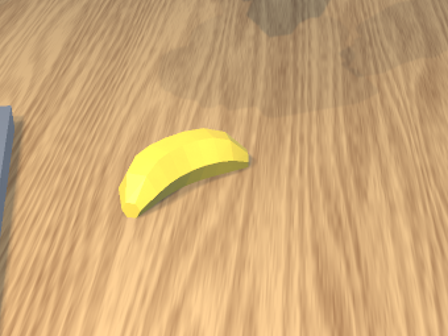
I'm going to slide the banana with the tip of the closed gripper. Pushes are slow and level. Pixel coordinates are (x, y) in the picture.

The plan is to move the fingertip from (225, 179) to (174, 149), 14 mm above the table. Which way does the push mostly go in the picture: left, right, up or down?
left

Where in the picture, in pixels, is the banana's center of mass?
(178, 165)

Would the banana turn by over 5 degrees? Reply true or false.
true
